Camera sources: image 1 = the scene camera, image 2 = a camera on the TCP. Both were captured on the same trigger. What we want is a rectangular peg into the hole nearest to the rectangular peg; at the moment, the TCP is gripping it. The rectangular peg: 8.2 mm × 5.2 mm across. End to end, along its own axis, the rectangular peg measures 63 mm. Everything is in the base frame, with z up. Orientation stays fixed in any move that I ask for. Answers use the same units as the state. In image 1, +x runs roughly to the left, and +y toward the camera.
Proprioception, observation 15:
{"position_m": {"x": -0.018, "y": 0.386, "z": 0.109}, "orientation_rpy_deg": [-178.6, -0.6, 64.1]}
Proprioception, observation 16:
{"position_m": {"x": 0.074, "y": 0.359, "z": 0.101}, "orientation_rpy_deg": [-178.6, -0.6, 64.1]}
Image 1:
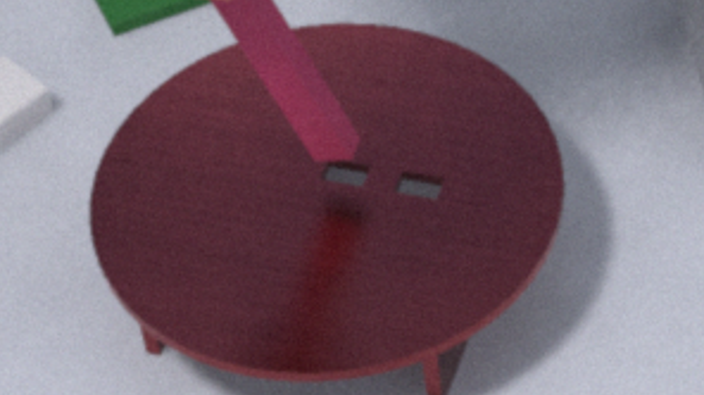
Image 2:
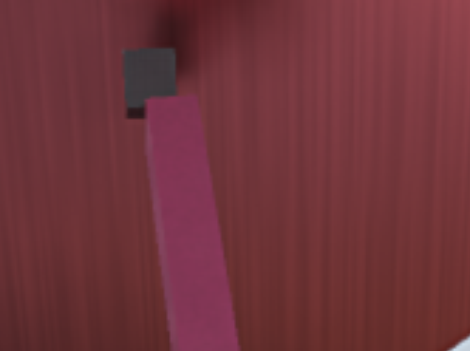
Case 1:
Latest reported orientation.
[-178.6, -0.6, 64.1]
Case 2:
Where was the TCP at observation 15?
{"x": -0.018, "y": 0.386, "z": 0.109}
